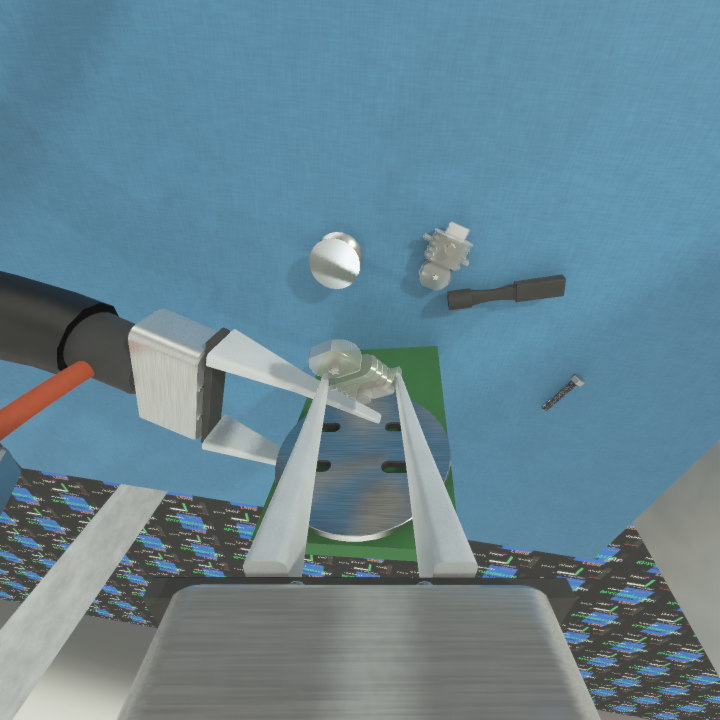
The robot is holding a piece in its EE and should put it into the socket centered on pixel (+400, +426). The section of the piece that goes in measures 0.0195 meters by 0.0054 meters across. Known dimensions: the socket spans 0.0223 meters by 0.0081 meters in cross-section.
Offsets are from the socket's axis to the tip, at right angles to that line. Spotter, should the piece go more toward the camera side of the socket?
No

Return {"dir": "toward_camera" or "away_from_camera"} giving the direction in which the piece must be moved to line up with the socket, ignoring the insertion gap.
{"dir": "away_from_camera"}

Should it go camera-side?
No.

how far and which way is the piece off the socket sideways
9 mm left

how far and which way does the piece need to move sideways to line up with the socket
9 mm right

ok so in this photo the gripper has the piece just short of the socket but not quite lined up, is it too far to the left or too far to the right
too far to the left

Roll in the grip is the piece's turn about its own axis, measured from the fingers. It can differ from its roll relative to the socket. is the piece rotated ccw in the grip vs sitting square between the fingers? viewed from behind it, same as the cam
no

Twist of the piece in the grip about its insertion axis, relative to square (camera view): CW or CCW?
CW

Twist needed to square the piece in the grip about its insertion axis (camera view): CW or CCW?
CCW

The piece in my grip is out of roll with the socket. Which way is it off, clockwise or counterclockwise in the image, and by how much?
Clockwise, by 7°.

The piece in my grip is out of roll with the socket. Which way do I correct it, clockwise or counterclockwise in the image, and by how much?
Counterclockwise, by 7°.

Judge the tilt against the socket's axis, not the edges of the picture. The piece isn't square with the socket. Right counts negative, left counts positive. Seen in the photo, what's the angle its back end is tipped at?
30°

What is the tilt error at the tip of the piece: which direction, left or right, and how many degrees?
Right, 30°

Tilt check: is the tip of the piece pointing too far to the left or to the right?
right

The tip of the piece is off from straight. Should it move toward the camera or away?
toward

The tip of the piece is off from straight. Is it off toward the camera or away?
away

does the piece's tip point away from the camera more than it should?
yes
